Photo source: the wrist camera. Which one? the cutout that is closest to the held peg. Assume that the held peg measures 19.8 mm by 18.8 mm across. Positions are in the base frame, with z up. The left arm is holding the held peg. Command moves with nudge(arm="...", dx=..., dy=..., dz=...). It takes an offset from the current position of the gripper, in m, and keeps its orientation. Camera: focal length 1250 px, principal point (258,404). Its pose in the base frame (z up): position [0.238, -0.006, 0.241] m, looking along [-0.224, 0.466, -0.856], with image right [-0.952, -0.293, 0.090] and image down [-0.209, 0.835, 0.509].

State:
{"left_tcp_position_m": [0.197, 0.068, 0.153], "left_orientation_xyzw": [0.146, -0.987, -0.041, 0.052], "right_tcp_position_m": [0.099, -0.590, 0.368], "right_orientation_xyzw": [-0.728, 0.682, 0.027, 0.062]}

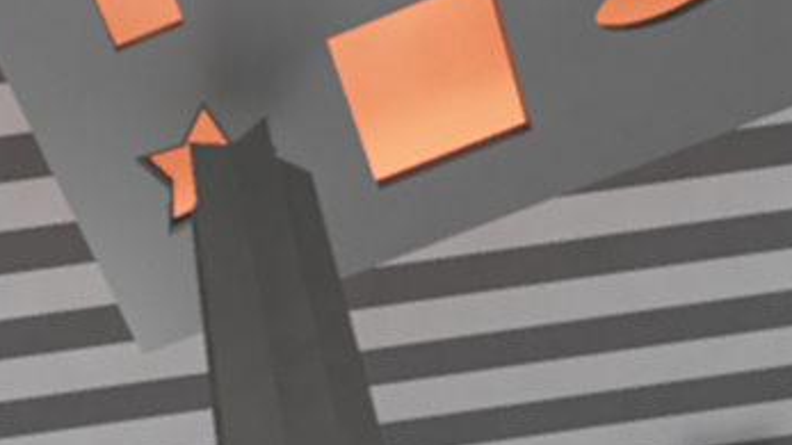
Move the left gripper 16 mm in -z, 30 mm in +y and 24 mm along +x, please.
nudge(arm="left", dx=0.024, dy=0.030, dz=-0.016)

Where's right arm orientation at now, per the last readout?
[-0.728, 0.682, 0.027, 0.062]

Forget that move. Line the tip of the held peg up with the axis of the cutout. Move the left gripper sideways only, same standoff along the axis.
nudge(arm="left", dx=0.003, dy=0.008, dz=0.000)
